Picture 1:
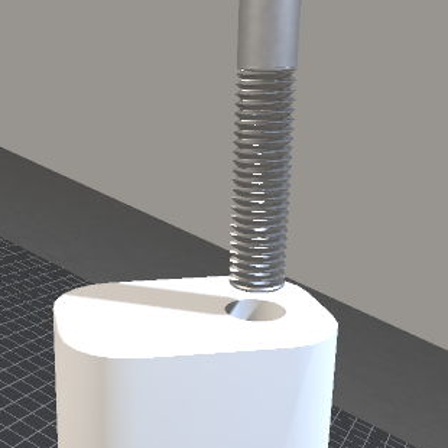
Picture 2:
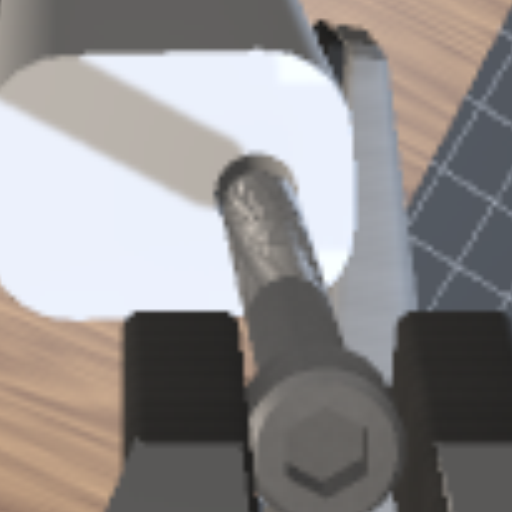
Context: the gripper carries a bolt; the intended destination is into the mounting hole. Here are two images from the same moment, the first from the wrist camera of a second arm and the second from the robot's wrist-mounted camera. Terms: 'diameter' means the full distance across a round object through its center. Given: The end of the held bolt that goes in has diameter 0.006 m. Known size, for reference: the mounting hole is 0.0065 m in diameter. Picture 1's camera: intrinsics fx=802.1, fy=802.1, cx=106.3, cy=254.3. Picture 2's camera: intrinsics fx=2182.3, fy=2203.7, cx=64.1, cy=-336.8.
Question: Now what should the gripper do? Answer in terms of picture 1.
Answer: It's lined up and straight, so guide it straight in.
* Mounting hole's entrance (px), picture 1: (255, 310)
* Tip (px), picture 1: (256, 283)
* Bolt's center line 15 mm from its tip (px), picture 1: (263, 143)
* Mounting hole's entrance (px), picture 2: (256, 194)
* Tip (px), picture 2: (259, 207)
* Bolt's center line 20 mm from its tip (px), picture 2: (286, 305)
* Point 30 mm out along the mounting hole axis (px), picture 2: (297, 346)
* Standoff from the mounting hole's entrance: 0.30 cm
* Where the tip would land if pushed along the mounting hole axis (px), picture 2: (256, 194)
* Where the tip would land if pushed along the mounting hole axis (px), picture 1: (255, 310)
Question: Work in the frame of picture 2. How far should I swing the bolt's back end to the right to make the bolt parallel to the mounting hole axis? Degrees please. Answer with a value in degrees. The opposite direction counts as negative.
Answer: 0
